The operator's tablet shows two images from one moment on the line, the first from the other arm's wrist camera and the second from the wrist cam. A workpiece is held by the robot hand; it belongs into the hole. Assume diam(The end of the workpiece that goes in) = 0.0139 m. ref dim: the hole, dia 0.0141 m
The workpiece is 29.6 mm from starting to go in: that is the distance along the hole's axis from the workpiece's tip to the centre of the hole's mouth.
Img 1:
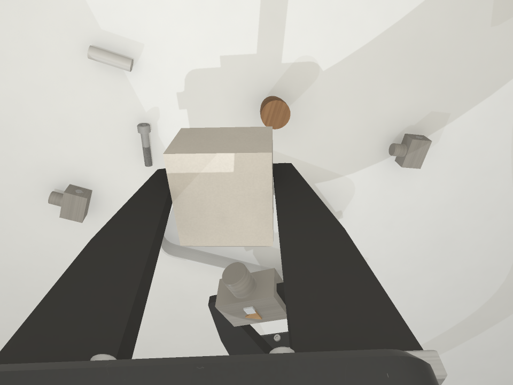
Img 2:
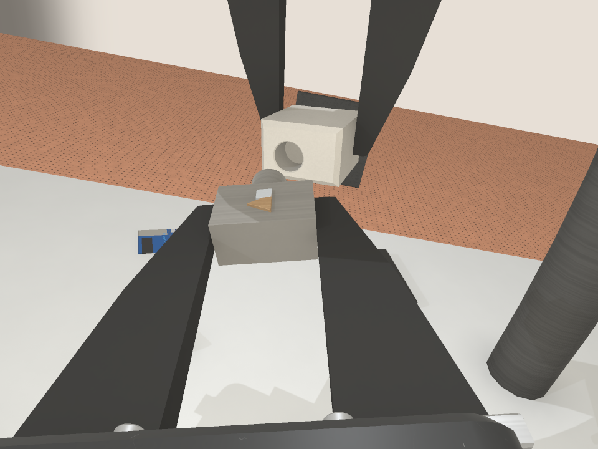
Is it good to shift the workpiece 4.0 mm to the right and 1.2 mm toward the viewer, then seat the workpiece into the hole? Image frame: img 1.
Not yet. That move goes the wrong way. Swing the workpiece's back end 23 degrees to the left and 7 degrees toward the viewer, pivoting on its tip. Shift the workpiece 4.0 mm to the left and 1.2 mm toward the viewer. Then push it straight in.

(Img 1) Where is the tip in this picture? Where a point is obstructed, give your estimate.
[233, 273]

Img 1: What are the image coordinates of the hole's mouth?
[220, 228]

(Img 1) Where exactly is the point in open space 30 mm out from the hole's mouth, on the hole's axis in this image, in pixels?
[225, 276]

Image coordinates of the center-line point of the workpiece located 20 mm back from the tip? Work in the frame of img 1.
[249, 293]

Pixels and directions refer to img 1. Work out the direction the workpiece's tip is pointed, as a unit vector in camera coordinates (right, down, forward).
[-0.40, -0.69, -0.60]

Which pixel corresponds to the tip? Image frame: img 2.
[269, 183]

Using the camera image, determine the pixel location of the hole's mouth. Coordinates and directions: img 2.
[288, 157]

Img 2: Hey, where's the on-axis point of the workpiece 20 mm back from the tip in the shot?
[267, 212]

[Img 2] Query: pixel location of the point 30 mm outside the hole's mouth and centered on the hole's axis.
[260, 177]

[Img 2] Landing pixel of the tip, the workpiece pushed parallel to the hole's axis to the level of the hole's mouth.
[295, 162]

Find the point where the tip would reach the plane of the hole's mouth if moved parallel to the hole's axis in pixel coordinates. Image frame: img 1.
[229, 225]
